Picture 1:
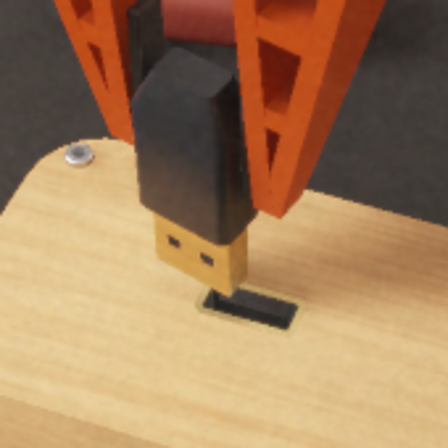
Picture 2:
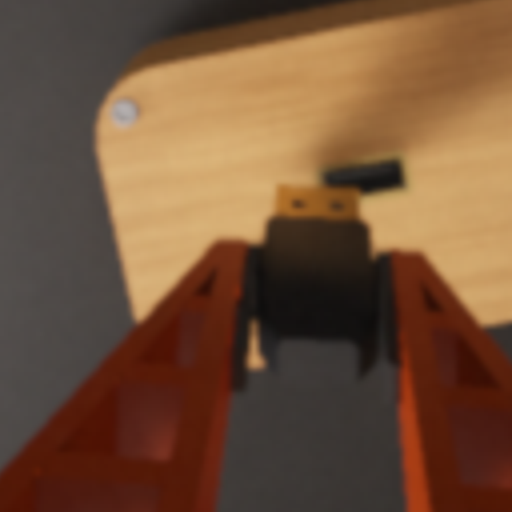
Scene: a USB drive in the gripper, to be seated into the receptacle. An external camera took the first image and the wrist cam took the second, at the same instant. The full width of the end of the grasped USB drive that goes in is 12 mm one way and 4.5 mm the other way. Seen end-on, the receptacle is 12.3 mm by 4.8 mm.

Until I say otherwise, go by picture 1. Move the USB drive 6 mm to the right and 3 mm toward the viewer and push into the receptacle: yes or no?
No. Roll the USB drive 14° anticlockwise, as seen from its back end. Then make that move, and slide it straight in.
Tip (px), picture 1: (202, 267)
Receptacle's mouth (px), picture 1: (250, 306)
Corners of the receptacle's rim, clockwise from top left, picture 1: (214, 280), (300, 305), (287, 331), (201, 306)
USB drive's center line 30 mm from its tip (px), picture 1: (194, 108)
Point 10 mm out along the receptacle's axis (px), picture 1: (250, 256)
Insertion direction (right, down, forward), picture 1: [-0.03, 0.70, 0.72]
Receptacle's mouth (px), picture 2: (363, 180)
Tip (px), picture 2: (316, 200)
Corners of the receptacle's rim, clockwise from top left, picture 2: (319, 172), (400, 156), (408, 188), (327, 203)
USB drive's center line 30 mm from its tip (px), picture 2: (317, 329)
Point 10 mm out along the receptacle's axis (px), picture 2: (366, 213)
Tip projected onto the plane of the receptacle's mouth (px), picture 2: (317, 186)
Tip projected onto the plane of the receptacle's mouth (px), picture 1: (203, 289)
